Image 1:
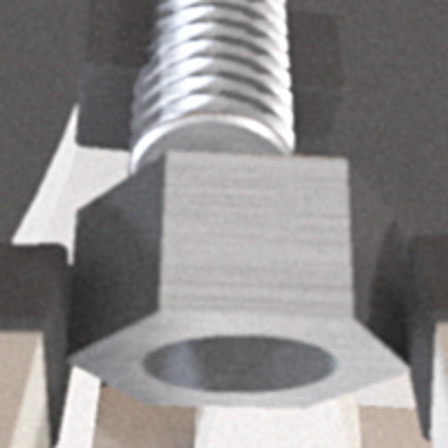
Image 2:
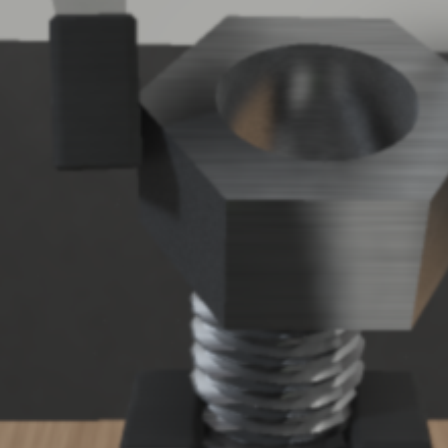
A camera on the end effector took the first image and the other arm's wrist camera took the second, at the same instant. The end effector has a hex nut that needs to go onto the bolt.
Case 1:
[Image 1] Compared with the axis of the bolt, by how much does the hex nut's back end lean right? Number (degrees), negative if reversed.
-1

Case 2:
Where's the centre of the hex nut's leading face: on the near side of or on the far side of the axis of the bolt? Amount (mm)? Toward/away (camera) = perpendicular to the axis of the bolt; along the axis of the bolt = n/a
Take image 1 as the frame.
0.0 mm

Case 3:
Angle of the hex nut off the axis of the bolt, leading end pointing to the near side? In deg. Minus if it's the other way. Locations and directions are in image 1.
+18

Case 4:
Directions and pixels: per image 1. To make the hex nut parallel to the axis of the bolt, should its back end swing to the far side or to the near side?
near side
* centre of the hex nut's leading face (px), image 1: (241, 214)
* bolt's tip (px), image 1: (212, 176)
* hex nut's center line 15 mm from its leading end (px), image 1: (240, 347)
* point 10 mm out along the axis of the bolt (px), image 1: (211, 244)
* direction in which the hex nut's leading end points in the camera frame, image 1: [-0.01, -0.83, 0.56]
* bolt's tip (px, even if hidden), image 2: (278, 273)
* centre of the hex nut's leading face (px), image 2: (308, 224)
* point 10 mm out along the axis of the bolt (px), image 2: (278, 190)
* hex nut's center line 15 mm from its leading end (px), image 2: (316, 114)
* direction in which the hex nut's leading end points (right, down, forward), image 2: [-0.04, 0.81, 0.59]
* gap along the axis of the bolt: 5.8 mm
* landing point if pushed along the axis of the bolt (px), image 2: (307, 272)
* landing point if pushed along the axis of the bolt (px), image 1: (241, 176)

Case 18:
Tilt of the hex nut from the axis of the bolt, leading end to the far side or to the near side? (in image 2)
far side

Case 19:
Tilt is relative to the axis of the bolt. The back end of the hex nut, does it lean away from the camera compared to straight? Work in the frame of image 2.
No
